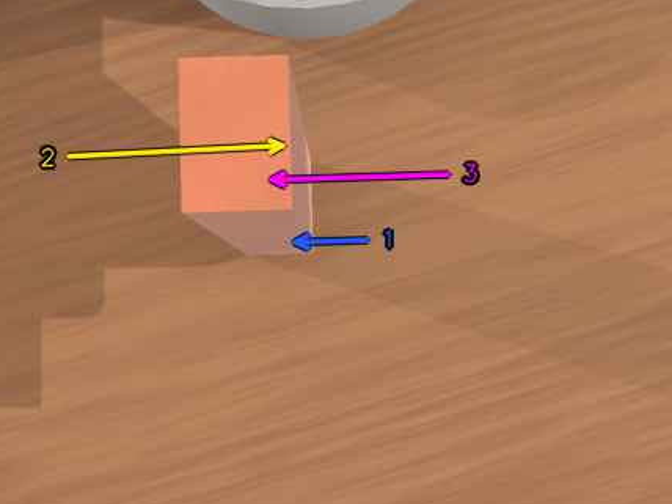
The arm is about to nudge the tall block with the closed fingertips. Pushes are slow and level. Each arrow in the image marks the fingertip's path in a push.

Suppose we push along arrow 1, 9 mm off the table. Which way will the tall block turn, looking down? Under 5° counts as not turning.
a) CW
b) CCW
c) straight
a
